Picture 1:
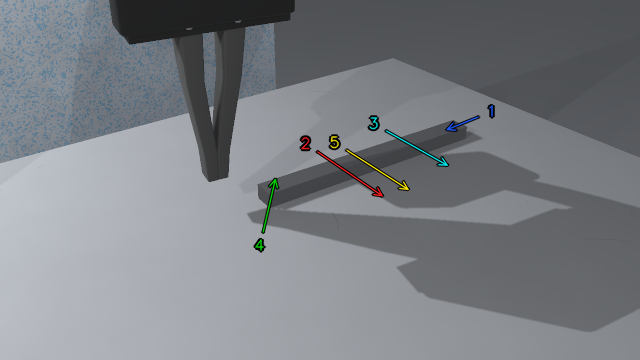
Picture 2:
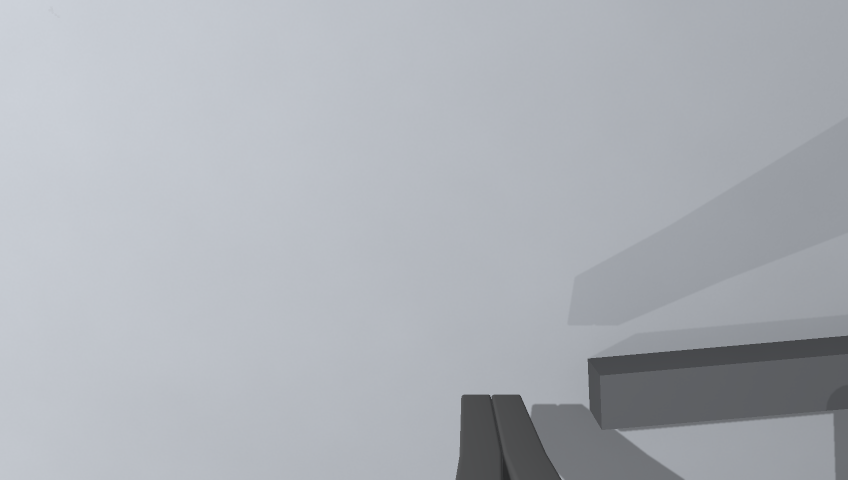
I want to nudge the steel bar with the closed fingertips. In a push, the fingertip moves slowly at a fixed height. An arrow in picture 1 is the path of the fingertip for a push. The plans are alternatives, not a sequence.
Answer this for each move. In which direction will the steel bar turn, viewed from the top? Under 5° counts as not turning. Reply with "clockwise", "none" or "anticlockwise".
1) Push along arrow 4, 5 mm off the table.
clockwise
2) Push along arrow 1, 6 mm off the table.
none
